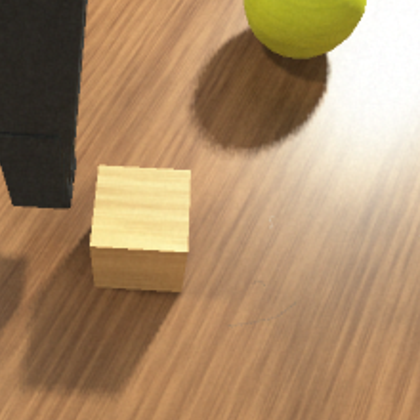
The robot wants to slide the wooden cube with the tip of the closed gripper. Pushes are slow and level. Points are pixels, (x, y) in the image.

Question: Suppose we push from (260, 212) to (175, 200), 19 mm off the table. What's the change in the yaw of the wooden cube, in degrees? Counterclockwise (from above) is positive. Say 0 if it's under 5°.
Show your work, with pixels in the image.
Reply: In the image, it goes mostly left.
The center of mass is at (141, 230). Projected to the push's height, it's at (141, 223).
The push's line passes above the center of mass.
Pushing left, above the center of mass, turns it counterclockwise.
Answer: 9
